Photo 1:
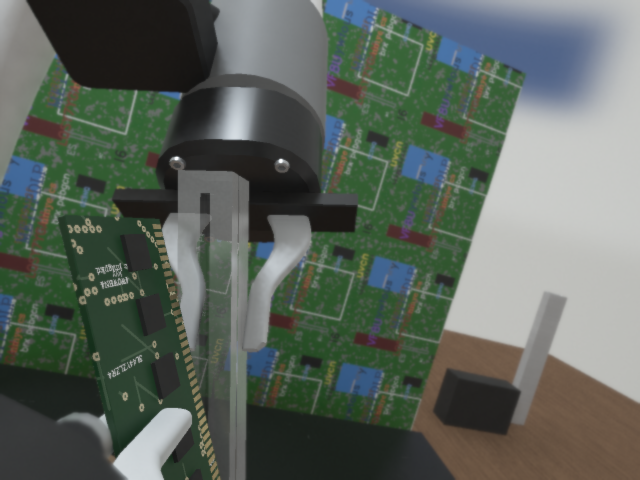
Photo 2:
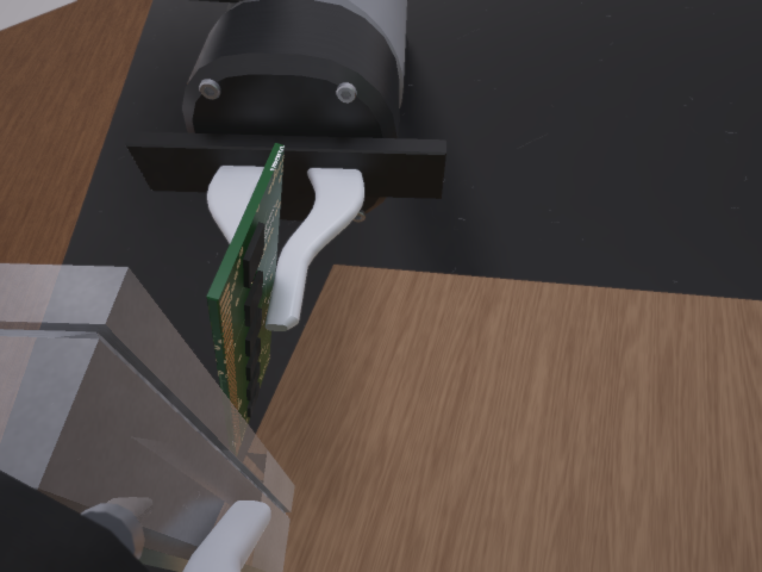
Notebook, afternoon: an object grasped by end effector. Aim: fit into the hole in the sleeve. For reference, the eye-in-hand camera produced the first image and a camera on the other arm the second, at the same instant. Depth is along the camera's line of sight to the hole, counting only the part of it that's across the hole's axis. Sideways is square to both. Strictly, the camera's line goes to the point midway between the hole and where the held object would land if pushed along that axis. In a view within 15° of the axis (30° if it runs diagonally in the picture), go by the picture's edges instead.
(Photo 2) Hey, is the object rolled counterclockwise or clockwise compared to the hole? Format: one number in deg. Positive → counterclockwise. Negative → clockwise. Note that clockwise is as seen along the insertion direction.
+14
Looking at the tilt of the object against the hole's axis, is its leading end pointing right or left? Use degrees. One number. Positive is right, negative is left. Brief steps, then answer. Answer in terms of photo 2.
Leading end at (226, 407)
30 mm back along its center line: (269, 290)
If it were straight, that would be at (254, 288)
The difference has a component of 15.2 px right
At about 4.29 px/mm, that's 15.2 / 4.29 = 3.5 mm
Its back end leans asin(3.5 / 30) = 7° that way, so its leading end points left
Final answer: -7
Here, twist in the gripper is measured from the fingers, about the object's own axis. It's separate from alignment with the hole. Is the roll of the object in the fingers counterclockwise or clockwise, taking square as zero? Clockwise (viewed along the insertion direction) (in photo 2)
Counterclockwise
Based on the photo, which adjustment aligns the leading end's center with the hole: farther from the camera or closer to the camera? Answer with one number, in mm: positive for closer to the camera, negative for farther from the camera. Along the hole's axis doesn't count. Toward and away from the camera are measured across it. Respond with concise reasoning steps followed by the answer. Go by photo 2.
Photo 2: leading end at (226, 407), hole at (212, 424)
Photo 1: leading end at (197, 391), hole at (203, 363)
Let g be the gap along the axis, d the offset away from photo 2's camera, and s the offset to the right in photo 2
s ≈ 1.9 mm
In photo 2 it looks 3.7 mm out along the axis: 0.96 g - 0.29 d = 3.7
In photo 1 it looks 3.9 mm across the axis (right is positive): 0.9 d - 0.45 s = 3.9
Solving: g = 5.5 mm, d = 5.3 mm
Final answer: +5.3
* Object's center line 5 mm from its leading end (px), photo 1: (188, 399)
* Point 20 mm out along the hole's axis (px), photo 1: (176, 391)
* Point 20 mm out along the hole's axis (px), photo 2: (234, 333)
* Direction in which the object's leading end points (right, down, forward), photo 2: [-0.15, 0.82, -0.55]
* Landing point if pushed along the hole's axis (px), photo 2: (220, 433)
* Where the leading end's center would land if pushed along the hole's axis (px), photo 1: (203, 383)
